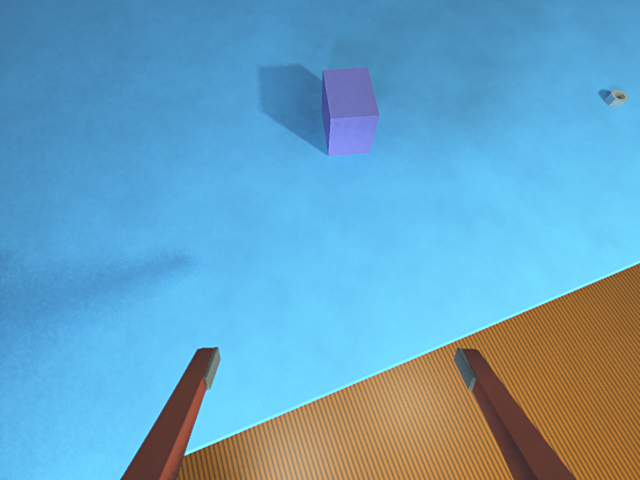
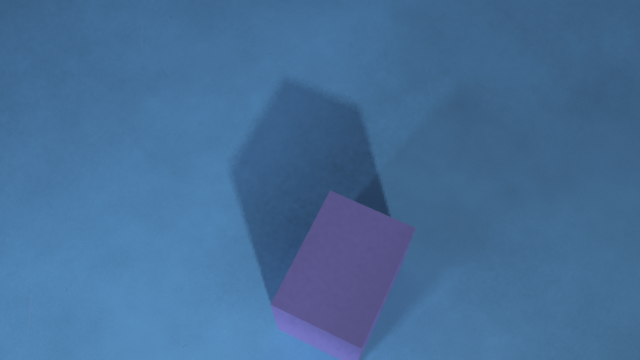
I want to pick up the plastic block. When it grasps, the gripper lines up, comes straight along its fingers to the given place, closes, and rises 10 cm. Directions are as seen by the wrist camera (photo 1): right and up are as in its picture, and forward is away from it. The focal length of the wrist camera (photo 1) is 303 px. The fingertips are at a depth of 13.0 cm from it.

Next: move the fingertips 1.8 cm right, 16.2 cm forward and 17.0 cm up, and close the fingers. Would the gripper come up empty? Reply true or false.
false
